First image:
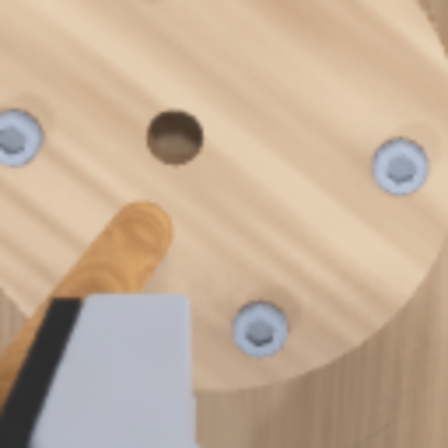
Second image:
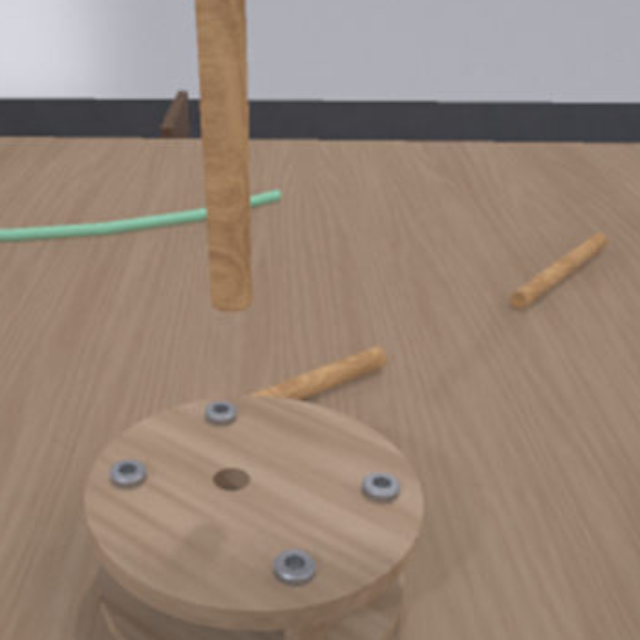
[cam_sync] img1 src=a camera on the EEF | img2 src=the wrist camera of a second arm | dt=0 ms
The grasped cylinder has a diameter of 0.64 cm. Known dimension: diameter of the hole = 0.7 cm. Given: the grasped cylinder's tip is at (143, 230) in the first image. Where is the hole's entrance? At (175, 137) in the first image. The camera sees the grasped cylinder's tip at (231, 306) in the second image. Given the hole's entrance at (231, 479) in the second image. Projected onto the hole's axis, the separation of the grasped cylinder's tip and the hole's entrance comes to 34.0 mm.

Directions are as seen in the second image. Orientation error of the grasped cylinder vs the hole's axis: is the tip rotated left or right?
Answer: Right
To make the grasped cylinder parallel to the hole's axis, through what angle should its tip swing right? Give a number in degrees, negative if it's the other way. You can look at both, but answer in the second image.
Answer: -3
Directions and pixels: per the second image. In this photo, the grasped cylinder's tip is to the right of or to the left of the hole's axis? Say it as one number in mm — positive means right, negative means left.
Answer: -0.1
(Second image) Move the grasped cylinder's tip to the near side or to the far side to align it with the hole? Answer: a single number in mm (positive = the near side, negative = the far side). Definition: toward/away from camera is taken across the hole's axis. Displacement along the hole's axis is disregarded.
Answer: 0.1
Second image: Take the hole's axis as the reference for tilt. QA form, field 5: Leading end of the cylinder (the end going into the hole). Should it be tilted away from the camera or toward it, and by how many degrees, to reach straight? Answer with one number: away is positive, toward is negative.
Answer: 7°
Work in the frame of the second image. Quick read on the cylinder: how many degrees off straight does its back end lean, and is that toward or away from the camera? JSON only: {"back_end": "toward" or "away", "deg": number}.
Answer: {"back_end": "away", "deg": 7}
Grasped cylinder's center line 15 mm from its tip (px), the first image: (117, 266)
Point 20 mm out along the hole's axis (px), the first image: (158, 188)
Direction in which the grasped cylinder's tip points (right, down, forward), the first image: [0.05, -0.05, 1.00]
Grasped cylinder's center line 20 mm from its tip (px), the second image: (226, 162)
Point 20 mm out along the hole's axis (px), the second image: (232, 385)
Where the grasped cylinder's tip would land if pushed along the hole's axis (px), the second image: (230, 478)
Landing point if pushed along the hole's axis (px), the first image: (173, 136)
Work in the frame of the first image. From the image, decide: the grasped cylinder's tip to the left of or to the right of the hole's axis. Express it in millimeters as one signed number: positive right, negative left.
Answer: -0.2
